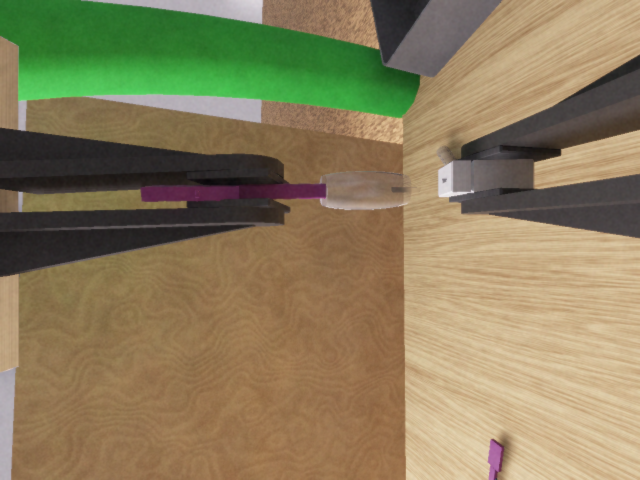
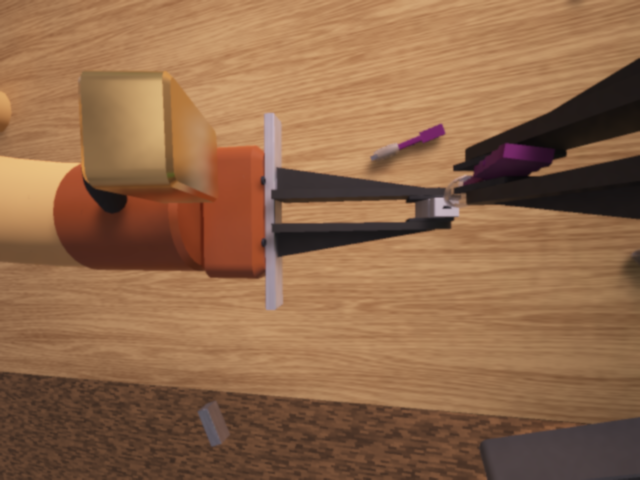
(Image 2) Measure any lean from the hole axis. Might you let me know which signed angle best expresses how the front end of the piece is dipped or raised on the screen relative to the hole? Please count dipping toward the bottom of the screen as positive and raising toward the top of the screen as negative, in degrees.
+5°
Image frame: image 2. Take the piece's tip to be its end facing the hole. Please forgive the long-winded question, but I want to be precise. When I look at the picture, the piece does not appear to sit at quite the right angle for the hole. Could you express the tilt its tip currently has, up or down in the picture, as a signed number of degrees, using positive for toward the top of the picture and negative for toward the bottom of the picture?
-5°
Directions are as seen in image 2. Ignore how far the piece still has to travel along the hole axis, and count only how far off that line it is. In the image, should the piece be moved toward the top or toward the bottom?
Bottom
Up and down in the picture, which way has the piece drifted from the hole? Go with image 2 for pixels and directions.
Up
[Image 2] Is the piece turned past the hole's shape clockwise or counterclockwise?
clockwise
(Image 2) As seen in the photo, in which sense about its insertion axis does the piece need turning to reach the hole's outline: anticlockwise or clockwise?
anticlockwise
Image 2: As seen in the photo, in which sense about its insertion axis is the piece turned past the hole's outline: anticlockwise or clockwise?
clockwise
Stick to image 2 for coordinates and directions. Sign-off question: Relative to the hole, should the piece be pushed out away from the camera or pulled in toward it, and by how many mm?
Out away from the camera, 1.7 mm
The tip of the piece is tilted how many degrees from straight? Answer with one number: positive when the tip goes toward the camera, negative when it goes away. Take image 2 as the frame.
-16°
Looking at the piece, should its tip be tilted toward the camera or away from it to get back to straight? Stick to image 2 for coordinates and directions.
toward
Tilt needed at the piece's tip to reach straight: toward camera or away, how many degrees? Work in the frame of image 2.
Toward, 16°
